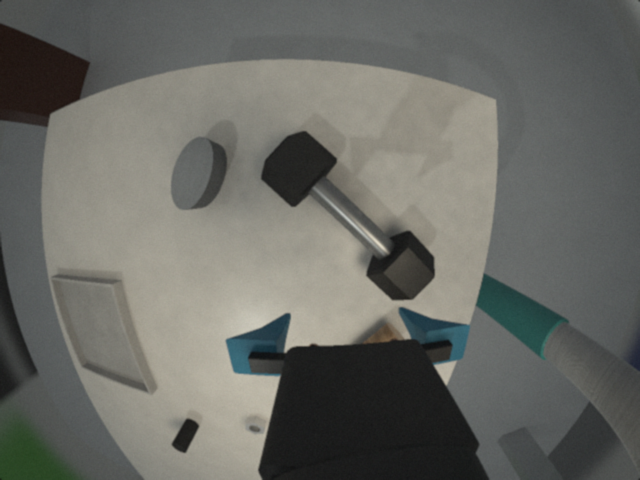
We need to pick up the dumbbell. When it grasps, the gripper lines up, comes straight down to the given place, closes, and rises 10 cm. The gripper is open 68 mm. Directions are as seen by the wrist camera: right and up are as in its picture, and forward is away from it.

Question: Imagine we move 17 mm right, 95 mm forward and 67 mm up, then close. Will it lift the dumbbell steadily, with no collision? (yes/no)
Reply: no

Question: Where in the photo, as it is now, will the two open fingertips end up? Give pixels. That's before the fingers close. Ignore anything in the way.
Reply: (318, 219) and (386, 216)

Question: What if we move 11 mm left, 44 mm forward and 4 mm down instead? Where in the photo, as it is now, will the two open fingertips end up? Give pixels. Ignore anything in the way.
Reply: (283, 303) and (368, 300)

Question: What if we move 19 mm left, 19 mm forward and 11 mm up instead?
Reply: (267, 291) and (365, 288)
